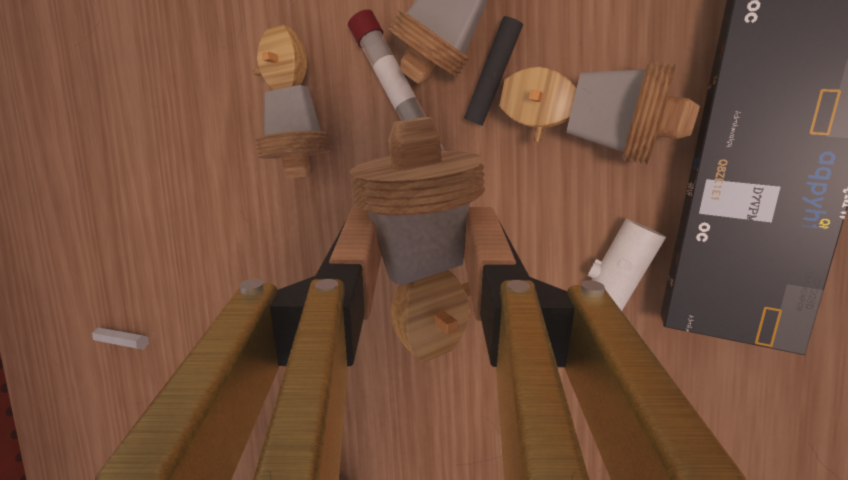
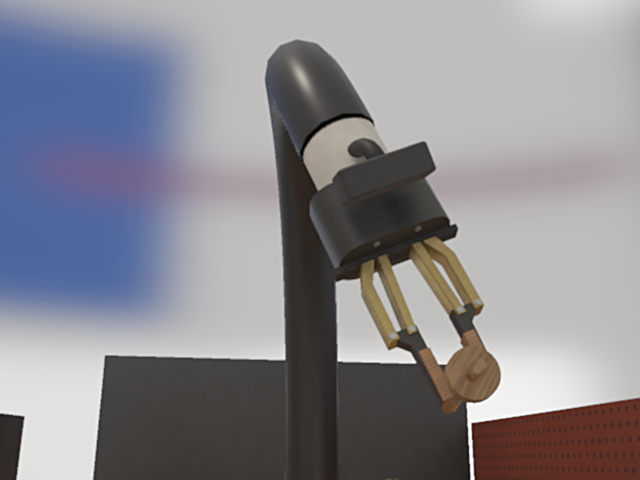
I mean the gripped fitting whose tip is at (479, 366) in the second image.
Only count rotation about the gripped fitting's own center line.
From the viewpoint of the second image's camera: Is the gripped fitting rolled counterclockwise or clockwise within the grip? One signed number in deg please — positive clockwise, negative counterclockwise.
-31
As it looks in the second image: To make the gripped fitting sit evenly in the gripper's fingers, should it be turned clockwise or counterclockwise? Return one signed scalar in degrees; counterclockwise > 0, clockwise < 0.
-31
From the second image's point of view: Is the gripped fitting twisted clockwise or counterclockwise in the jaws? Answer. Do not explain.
counterclockwise
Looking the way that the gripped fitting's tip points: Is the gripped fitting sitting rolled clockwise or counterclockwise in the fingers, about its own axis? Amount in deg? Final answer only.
31 degrees clockwise
